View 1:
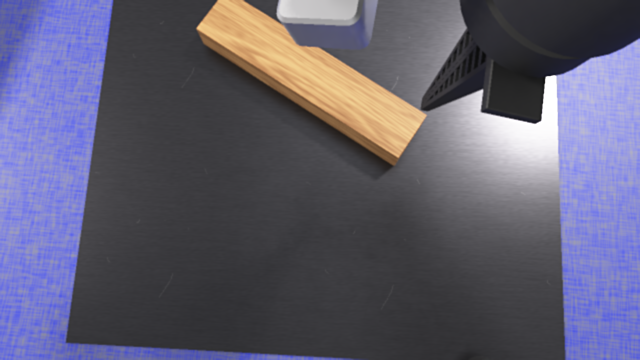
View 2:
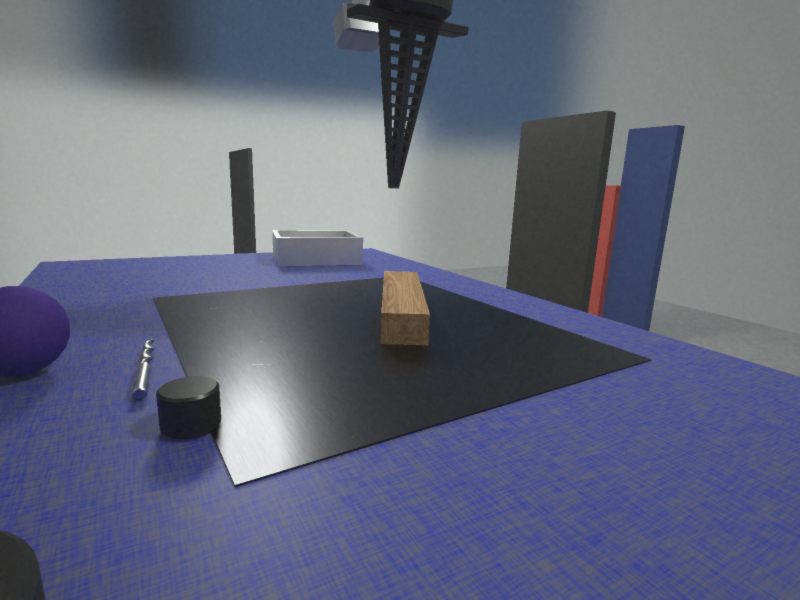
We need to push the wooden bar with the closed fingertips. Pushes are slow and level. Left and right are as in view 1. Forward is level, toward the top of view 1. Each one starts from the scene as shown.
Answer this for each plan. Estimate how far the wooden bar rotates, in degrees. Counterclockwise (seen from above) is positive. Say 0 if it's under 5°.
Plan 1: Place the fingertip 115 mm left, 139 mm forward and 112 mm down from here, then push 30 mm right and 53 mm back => 9
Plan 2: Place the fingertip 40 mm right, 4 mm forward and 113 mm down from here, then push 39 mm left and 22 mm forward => 0
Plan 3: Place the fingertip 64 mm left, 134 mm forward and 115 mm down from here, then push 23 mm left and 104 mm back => 22
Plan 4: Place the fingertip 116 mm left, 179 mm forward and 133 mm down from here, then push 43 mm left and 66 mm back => 16
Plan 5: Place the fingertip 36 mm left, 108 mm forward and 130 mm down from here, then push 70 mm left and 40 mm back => 22
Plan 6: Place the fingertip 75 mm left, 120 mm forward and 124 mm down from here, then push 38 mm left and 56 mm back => 28
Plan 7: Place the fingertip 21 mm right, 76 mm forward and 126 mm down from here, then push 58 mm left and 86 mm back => -31
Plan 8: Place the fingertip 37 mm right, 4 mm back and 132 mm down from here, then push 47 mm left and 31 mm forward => 0
